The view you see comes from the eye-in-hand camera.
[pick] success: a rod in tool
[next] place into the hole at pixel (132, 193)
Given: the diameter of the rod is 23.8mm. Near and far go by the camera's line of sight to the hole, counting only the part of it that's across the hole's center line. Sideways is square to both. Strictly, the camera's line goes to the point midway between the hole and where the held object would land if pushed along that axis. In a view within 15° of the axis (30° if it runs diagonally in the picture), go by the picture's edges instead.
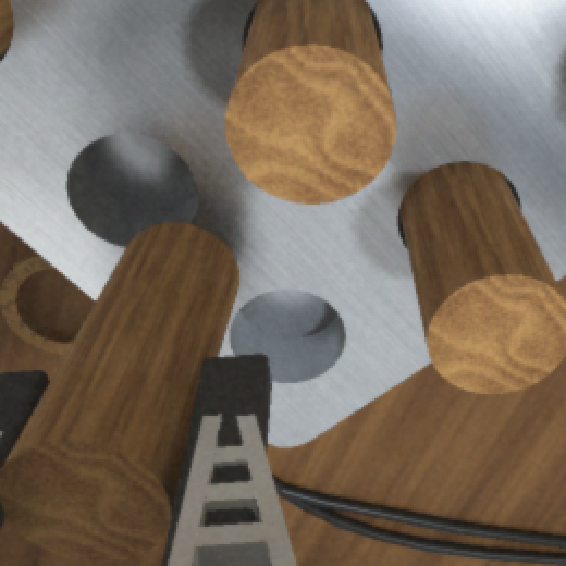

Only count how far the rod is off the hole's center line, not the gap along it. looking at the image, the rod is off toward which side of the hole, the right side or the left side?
the right side
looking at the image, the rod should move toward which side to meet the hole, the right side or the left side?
the left side
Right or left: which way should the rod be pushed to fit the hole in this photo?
It should be pushed to the left.
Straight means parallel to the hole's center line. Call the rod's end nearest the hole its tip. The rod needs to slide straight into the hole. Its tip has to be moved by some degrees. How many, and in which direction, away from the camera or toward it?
2 degrees, away from the camera.
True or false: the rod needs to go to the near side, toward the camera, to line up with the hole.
True
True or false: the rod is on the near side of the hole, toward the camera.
False
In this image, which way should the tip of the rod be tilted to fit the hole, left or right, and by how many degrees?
Left, 4 degrees
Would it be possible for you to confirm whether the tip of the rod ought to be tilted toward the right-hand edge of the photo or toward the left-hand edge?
It ought to be tilted toward the left-hand edge.
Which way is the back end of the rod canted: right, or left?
It's canted left.
